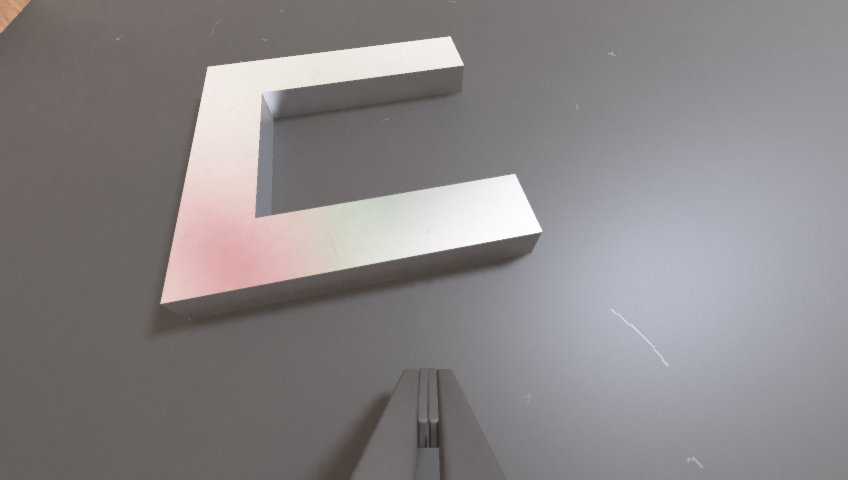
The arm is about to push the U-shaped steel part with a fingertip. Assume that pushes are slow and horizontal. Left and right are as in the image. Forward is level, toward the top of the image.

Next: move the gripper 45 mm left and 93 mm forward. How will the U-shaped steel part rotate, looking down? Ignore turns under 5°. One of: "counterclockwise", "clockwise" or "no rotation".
no rotation
